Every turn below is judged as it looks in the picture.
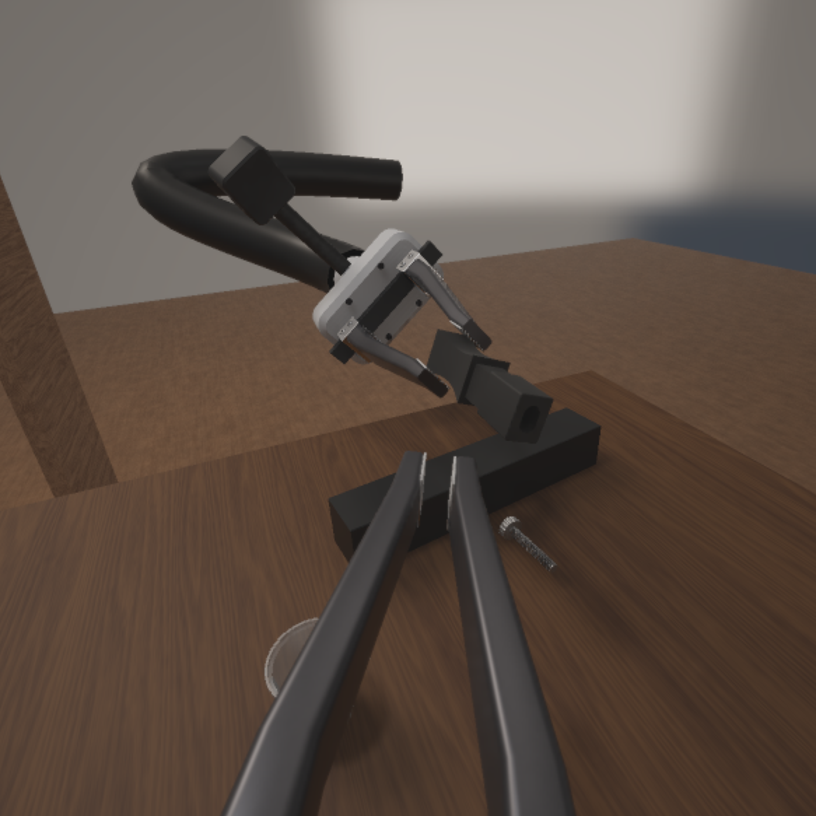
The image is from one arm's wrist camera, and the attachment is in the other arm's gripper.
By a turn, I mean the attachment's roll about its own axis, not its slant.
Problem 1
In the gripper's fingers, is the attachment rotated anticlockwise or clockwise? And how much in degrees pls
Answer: 28.3° anticlockwise

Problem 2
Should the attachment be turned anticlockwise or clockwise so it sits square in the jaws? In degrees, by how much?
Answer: 28.3° clockwise
